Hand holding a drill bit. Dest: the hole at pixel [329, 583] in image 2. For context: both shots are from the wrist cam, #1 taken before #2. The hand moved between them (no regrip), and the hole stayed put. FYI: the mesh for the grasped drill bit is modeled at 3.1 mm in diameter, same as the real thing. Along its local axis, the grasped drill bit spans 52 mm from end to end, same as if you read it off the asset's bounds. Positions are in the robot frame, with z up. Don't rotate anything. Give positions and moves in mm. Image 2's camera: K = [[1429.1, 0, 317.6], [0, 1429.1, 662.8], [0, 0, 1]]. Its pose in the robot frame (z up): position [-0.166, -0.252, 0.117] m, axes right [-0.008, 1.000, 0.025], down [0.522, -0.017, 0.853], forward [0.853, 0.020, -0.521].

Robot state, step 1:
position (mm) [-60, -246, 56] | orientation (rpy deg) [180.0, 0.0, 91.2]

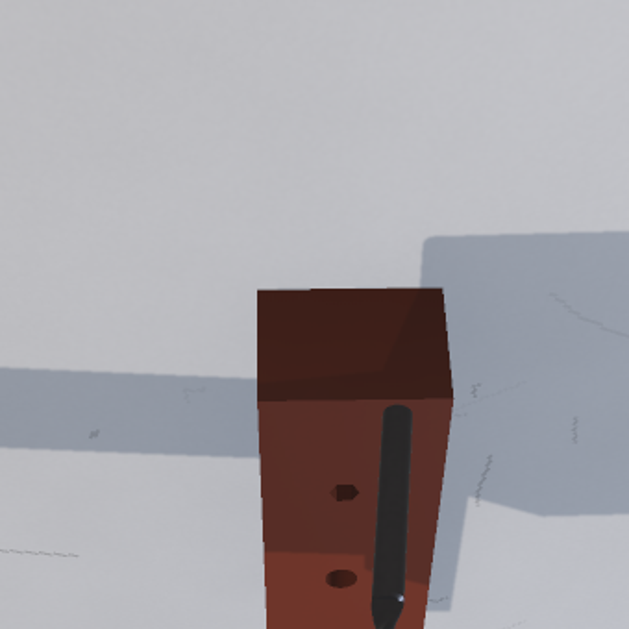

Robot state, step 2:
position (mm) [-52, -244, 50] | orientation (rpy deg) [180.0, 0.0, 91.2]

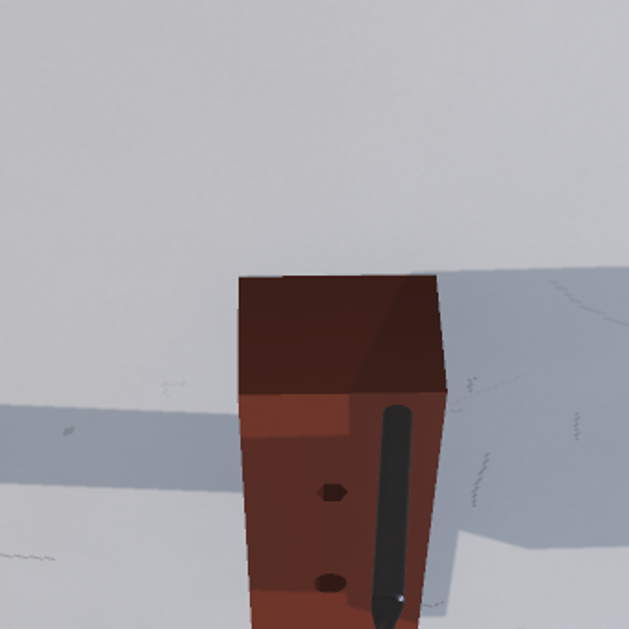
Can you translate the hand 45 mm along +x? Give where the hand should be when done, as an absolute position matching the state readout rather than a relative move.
[-7, -244, 50]

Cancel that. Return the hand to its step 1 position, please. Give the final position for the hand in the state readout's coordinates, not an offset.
[-60, -246, 56]
